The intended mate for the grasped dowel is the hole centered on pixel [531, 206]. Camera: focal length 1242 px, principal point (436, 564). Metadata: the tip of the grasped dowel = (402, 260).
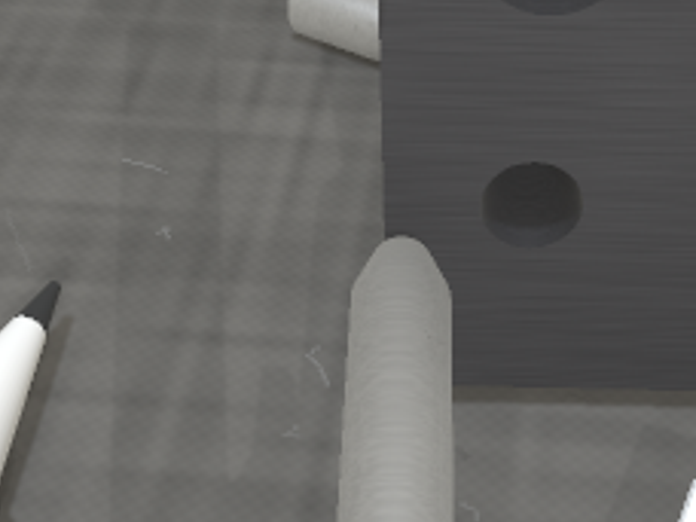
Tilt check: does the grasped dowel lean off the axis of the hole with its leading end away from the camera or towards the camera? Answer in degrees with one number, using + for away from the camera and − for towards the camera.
0
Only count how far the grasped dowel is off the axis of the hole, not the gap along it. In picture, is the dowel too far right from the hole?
No
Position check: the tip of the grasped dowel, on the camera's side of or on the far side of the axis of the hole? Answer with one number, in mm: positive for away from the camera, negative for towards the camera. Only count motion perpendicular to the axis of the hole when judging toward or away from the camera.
+5.1
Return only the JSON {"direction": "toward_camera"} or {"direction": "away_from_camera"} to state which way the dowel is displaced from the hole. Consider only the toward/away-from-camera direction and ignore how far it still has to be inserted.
{"direction": "away_from_camera"}
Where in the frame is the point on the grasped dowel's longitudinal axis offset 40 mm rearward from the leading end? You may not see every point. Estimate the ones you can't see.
(395, 500)
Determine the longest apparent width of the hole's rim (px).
103 px
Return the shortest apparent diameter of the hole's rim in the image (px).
85 px
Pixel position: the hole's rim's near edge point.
(534, 162)
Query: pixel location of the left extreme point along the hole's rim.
(480, 206)
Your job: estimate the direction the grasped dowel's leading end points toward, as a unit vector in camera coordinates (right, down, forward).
[0.00, -0.80, 0.60]
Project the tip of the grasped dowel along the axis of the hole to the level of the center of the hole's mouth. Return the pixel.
(403, 239)
